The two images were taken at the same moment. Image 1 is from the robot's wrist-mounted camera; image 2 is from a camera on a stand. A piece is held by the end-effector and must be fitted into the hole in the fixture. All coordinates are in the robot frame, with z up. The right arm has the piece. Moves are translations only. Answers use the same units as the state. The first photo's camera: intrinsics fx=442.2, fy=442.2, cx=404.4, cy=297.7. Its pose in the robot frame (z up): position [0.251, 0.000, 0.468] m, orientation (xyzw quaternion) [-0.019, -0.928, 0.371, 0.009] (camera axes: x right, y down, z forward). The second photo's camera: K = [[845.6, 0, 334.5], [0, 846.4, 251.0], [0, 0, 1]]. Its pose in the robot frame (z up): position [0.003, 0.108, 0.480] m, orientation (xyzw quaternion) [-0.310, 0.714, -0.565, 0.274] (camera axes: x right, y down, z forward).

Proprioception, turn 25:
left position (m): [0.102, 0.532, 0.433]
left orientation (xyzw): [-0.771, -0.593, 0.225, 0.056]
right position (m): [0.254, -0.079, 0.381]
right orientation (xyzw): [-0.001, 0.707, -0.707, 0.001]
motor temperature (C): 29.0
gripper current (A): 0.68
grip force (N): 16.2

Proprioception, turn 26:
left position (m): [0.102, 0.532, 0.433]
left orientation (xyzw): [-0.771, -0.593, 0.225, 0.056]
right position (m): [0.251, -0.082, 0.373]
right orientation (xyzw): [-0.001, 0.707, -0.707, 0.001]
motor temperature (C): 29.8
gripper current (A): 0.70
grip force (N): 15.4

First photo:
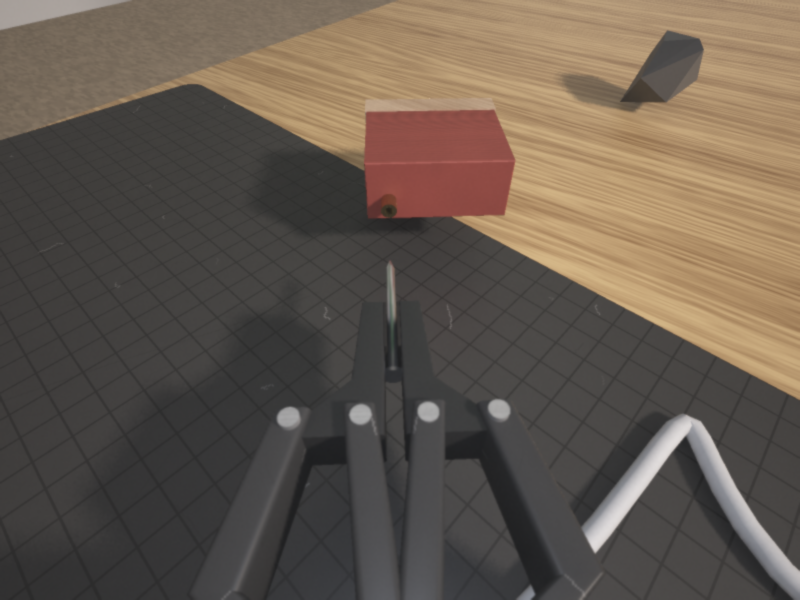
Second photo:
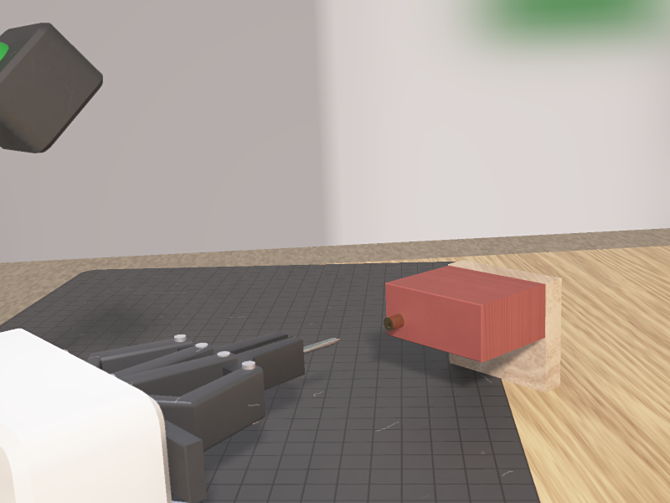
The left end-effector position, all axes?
[0.102, 0.532, 0.433]

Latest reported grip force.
15.4 N
